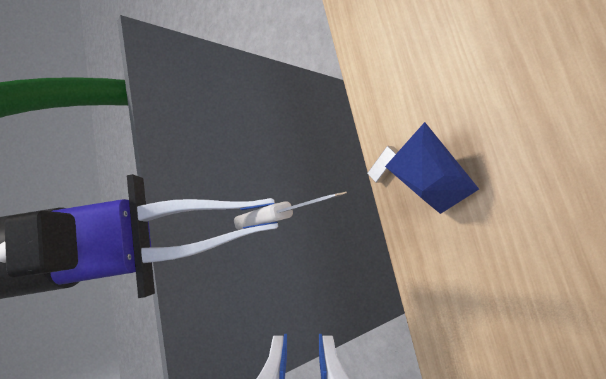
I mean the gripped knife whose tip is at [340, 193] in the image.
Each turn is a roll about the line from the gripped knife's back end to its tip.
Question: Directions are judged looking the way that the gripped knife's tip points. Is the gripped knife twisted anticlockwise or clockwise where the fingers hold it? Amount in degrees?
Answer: Clockwise, 6 deg
